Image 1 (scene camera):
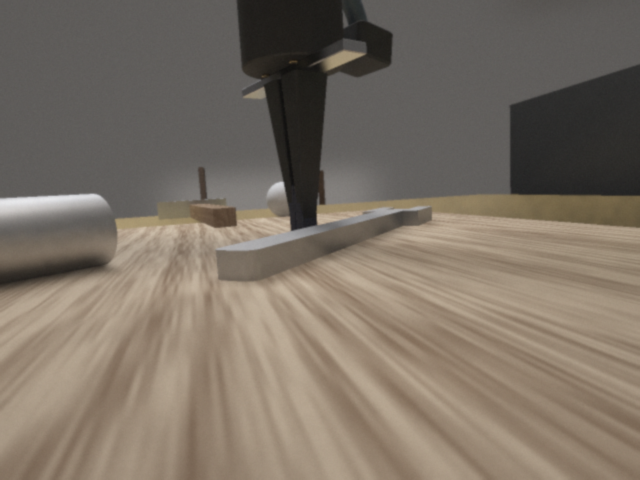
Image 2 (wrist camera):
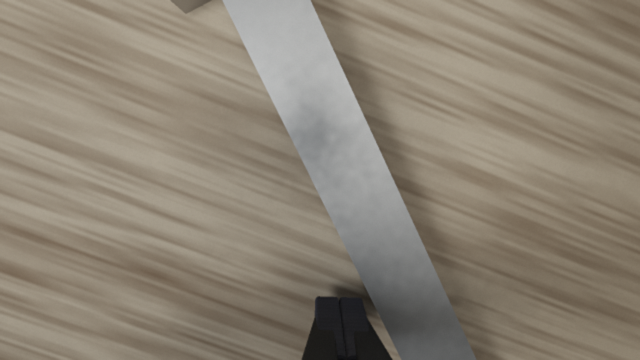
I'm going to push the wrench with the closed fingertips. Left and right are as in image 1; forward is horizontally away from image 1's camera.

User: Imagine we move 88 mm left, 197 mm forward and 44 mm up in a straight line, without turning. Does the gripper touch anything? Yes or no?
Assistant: No
